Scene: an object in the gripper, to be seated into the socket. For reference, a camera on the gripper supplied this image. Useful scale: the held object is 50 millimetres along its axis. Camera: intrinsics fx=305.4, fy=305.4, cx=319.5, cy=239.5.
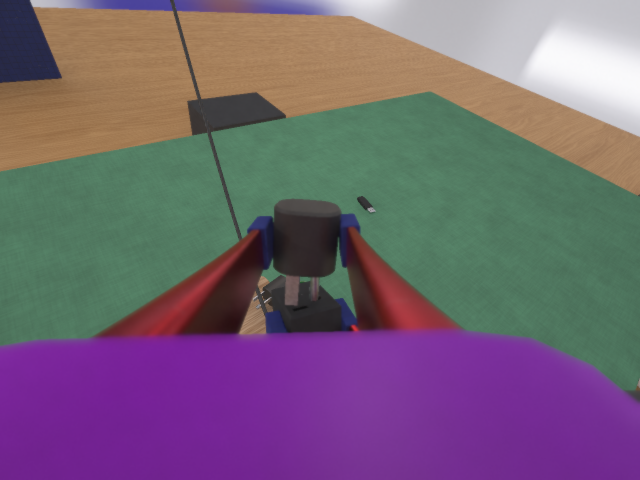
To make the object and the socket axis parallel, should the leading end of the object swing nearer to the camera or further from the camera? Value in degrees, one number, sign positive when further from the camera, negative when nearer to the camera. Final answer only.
-3

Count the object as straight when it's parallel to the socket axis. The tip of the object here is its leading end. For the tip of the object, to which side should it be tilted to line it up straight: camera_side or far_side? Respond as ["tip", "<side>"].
["tip", "camera_side"]

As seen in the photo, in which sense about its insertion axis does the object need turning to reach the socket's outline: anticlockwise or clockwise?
anticlockwise

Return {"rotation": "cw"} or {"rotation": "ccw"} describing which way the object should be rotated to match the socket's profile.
{"rotation": "ccw"}

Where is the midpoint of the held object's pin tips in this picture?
(302, 298)

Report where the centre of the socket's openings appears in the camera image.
(305, 299)

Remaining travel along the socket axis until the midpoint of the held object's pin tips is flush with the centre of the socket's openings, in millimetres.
3 mm

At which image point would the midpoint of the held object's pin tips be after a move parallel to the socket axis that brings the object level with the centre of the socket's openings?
(302, 303)

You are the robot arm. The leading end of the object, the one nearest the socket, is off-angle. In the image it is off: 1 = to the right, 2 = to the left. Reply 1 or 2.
2

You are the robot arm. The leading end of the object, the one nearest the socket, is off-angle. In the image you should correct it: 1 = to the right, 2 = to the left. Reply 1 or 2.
1

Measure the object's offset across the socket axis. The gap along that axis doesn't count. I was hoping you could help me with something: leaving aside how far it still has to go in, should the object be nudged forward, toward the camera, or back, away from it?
back

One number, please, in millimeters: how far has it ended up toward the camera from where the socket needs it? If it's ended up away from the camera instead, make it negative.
+3 mm

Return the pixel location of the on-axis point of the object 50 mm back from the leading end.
(308, 205)

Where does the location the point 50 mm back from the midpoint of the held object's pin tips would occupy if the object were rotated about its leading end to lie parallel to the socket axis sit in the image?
(297, 204)

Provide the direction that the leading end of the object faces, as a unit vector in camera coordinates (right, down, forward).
[-0.08, 0.93, 0.37]
